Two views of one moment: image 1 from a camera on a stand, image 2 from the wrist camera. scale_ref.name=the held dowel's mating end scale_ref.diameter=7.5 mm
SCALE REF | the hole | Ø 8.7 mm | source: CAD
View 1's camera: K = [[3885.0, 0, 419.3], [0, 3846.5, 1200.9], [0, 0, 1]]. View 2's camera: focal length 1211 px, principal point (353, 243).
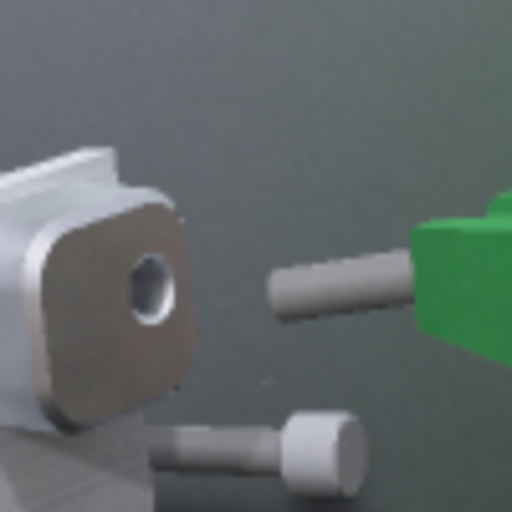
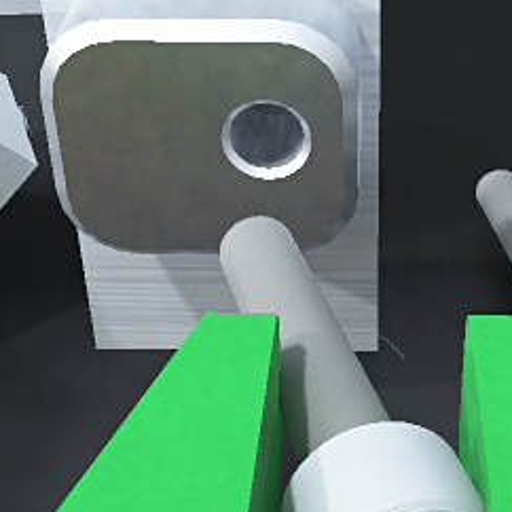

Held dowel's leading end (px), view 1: (279, 296)
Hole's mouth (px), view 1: (152, 289)
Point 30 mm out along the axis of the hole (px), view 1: (315, 305)
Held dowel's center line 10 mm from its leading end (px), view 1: (343, 287)
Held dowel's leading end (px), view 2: (257, 250)
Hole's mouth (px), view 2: (266, 140)
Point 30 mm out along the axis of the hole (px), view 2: (241, 296)
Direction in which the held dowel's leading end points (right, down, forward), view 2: [-0.26, -0.42, 0.87]
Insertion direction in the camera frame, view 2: [0.02, -0.56, 0.83]
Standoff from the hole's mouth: 23.0 mm
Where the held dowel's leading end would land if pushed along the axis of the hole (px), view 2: (274, 136)
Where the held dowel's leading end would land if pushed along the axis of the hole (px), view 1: (155, 284)
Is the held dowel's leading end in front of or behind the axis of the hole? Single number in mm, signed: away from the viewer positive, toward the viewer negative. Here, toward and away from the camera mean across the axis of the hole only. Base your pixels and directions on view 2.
-0.6
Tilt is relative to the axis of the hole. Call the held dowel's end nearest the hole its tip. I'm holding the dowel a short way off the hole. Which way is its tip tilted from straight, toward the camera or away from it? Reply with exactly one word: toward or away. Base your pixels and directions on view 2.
away
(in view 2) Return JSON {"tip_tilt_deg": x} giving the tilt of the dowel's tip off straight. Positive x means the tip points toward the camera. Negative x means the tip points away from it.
{"tip_tilt_deg": -11.5}
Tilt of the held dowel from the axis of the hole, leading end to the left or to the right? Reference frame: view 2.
Left
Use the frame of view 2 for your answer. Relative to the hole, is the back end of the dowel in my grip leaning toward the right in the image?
Yes
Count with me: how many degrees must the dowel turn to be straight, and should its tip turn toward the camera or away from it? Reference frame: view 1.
13.5 degrees, away from the camera.
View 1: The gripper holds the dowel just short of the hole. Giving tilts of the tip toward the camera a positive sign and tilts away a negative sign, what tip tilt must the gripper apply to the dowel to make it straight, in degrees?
-13.5°
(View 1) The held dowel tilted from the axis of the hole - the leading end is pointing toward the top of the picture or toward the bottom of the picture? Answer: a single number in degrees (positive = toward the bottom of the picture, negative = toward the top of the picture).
12.9
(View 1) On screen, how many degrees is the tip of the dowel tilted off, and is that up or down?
12.9°, down
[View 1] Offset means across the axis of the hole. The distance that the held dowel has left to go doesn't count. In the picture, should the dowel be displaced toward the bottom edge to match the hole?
Yes
